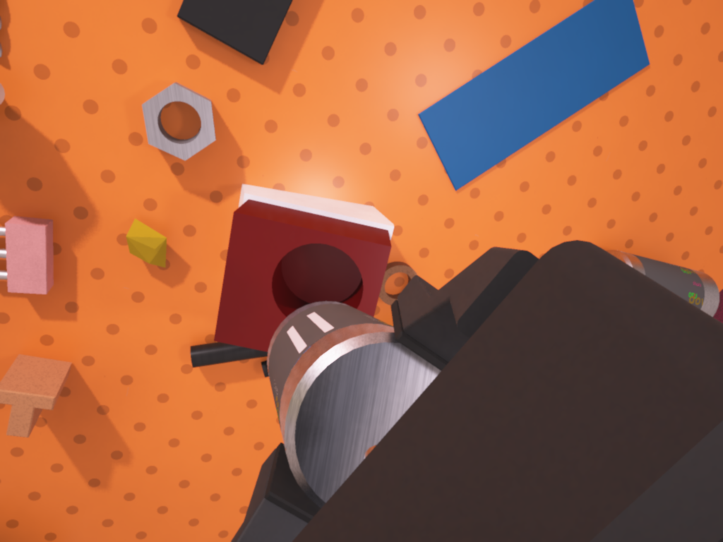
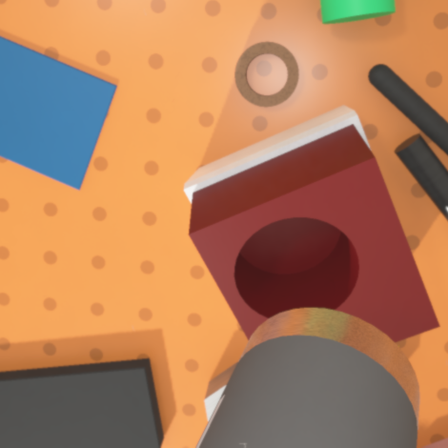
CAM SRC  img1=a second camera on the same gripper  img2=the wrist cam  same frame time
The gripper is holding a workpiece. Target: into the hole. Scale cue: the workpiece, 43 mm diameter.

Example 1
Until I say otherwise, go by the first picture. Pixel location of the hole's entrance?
(317, 287)

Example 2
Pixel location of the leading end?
(325, 358)

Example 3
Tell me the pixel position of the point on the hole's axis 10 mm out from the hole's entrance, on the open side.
(315, 294)

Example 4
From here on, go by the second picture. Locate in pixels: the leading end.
(328, 376)

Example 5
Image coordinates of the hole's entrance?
(296, 272)

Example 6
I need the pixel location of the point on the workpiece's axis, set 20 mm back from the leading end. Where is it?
(311, 438)

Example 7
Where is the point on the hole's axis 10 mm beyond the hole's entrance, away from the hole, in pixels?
(300, 289)

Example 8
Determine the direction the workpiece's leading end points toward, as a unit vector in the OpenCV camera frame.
[0.35, -0.39, 0.85]

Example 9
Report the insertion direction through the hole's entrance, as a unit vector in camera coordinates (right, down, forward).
[0.00, -0.42, 0.91]

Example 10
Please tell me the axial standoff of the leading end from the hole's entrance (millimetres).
61 mm

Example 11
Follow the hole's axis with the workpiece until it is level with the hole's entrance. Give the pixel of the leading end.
(297, 248)

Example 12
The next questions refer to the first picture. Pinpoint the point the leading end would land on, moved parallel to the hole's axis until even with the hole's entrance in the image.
(333, 299)

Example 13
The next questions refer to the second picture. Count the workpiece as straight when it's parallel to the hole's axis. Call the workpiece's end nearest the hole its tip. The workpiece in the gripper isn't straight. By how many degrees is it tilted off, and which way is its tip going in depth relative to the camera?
6°, tip away from the camera

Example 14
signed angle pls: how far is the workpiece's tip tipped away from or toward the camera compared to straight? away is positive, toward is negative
+6°

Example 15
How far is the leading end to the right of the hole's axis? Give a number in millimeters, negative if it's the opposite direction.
2

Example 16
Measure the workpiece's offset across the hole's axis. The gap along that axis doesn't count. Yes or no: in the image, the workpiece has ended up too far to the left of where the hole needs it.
No

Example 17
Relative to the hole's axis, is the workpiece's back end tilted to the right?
no

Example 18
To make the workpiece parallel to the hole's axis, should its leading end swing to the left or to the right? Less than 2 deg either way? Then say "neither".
left

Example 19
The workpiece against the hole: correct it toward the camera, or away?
away

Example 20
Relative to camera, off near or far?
Near
